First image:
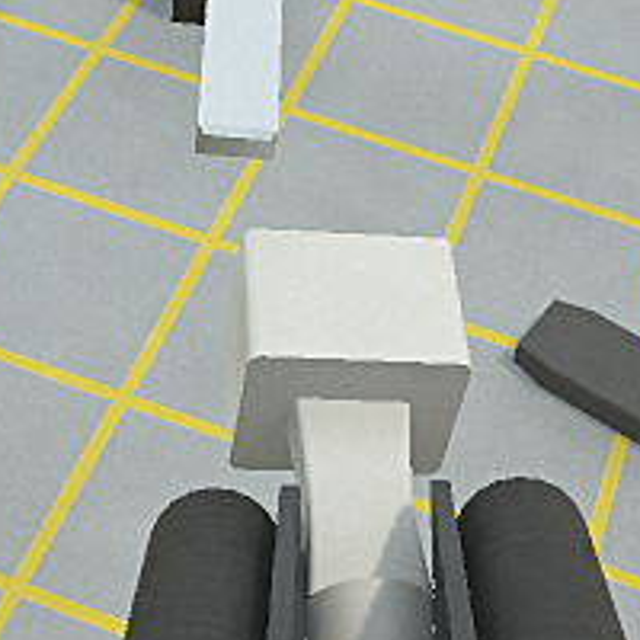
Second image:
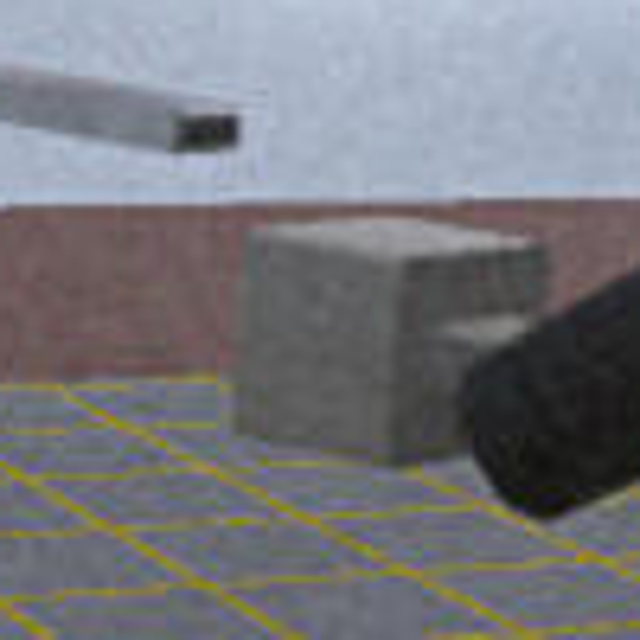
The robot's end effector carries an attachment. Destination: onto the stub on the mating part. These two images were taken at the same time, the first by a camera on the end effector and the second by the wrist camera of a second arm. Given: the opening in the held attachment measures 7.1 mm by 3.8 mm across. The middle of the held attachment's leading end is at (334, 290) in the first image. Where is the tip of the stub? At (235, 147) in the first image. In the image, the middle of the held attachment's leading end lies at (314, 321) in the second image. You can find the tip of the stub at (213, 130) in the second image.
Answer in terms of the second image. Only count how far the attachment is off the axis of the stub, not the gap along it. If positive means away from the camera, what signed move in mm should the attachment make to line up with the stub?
-13.2 mm

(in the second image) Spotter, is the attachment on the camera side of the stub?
No

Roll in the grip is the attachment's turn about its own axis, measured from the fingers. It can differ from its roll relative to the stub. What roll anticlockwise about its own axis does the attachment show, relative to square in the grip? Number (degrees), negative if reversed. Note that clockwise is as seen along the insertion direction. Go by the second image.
-11

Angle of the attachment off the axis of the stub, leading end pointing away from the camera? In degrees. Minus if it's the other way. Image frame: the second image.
-4

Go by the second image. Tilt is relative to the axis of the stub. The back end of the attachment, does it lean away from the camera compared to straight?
Yes

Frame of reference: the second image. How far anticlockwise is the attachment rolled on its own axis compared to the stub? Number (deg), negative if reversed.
-1
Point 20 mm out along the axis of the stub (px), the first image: (225, 324)
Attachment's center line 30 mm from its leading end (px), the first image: (363, 573)
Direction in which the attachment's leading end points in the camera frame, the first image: [-0.06, -0.72, 0.69]
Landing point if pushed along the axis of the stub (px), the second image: (298, 318)
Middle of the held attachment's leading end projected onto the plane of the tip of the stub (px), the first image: (334, 276)
